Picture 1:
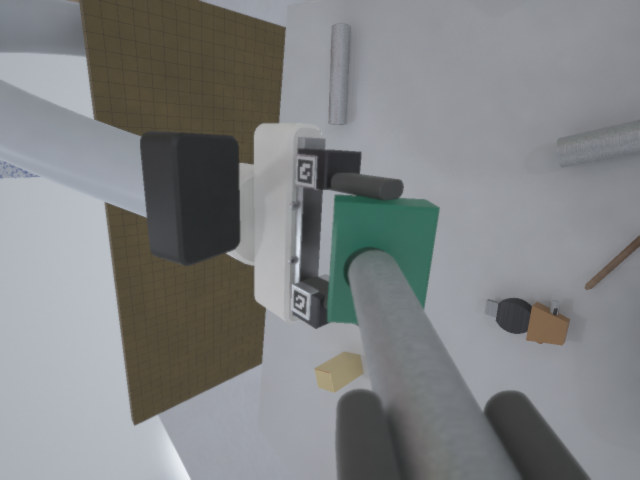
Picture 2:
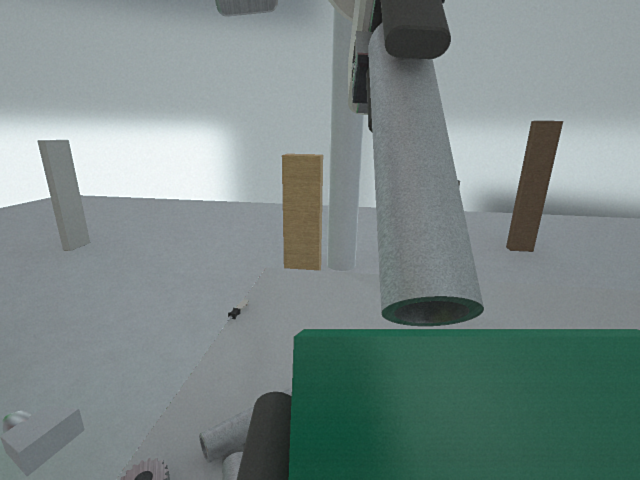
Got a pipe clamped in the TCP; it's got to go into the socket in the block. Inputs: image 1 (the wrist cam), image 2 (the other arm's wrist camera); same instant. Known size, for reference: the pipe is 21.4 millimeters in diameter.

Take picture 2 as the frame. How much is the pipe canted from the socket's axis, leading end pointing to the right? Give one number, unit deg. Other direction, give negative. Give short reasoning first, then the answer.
Leading end at x=430, y=313
50 mm back along its center line: x=410, y=146
If it were straight, that would be at x=404, y=141
The difference has a component of 4.9 px to the right
At about 3.6 px/mm, that's 4.9 / 3.6 = 1.4 mm
Its tail end leans asin(1.4 / 50) = 2° that way, so its leading end points to the left
Answer: -2
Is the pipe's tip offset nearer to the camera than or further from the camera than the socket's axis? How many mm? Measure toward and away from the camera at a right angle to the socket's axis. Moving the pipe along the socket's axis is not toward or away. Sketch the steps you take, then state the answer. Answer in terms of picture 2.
Picture 2: leading end at x=430, y=313, socket at x=446, y=345
Picture 1: leading end at x=373, y=273, socket at x=368, y=271
Let g be the gap along the axis, d the offset away from picture 2's camera, and s the offset to the right in picture 2
s ≈ -2.1 mm
In picture 2 it looks 6.9 mm out along the axis: 0.99 g - 0.16 d = 6.9
In picture 1 it looks 1.6 mm across the axis (right is positive): 0.77 d - 0.64 s = 1.6
Solving: g = 7.0 mm, d = 0.3 mm
Answer: further, 0.3 mm
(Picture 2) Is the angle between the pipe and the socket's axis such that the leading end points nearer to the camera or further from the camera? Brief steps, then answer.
Leading end at x=430, y=313
50 mm back along its center line: x=410, y=146
If it were straight, that would be at x=404, y=141
The difference has a component of 6.2 px further from the camera
At about 2.35 px/mm, that's 6.2 / 2.35 = 2.6 mm
Its tail end leans asin(2.6 / 50) = 3° that way, so its leading end points nearer to the camera
Answer: nearer
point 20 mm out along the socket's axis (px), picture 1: x=374, y=290
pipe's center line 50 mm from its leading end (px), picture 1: x=401, y=346
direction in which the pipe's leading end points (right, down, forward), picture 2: [-0.04, 0.87, -0.49]
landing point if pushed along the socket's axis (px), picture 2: x=435, y=346
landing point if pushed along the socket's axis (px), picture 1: x=371, y=267
